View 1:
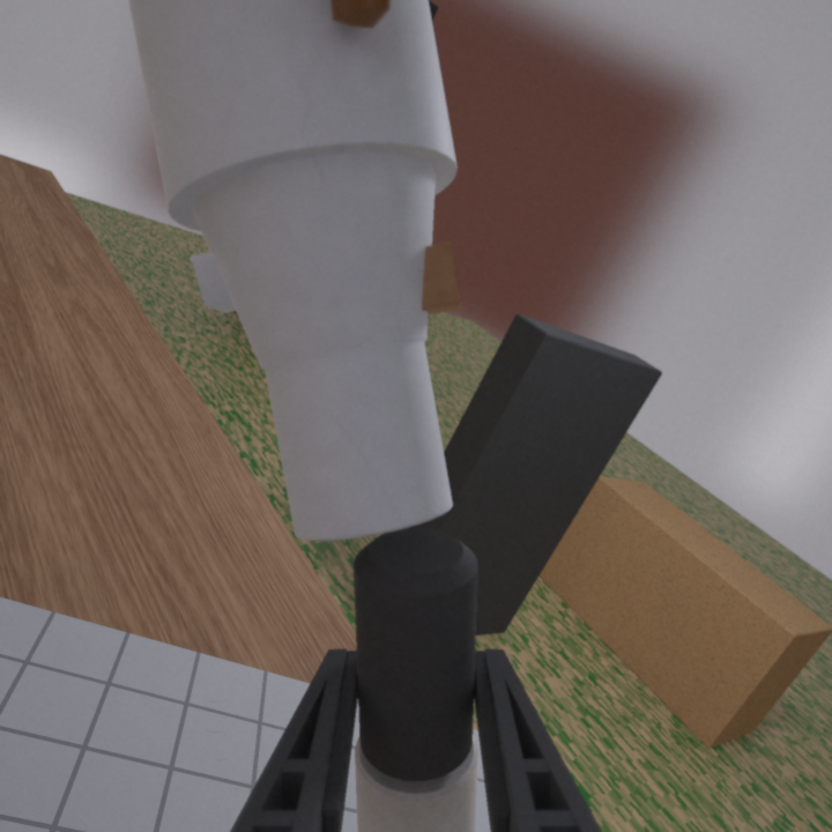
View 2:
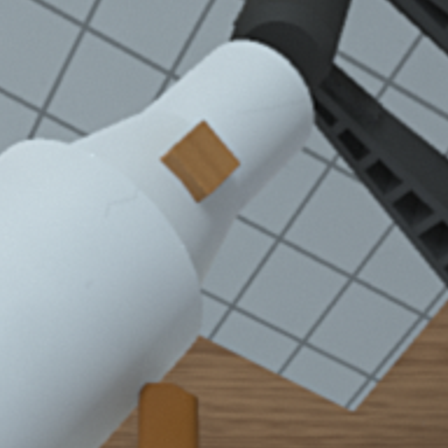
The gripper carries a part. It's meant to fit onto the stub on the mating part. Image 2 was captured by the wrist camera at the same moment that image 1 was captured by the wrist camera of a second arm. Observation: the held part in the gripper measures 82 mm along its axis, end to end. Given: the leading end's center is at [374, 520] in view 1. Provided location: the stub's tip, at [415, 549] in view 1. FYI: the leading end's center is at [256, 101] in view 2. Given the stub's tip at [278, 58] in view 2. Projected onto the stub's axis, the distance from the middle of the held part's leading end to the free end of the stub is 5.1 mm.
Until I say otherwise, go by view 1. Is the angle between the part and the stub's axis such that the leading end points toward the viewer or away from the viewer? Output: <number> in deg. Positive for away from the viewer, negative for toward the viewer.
-17
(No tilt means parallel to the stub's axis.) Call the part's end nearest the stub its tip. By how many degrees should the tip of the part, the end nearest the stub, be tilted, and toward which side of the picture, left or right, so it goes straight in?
9° to the left
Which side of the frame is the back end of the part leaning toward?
Left
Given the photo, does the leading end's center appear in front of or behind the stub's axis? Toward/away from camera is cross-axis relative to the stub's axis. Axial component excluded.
In front
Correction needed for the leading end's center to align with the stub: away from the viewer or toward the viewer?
Away
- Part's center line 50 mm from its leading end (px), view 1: [306, 144]
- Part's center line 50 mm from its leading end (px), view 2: [61, 286]
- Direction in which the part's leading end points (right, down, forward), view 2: [0.61, -0.64, 0.46]
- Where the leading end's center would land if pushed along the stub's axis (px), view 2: [262, 83]
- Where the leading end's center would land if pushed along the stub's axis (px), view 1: [375, 553]
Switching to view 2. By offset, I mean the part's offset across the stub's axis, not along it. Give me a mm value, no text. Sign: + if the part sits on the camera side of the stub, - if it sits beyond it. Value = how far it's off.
-5
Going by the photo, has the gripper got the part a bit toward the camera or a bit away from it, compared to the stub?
A bit away from the camera, 5 mm.
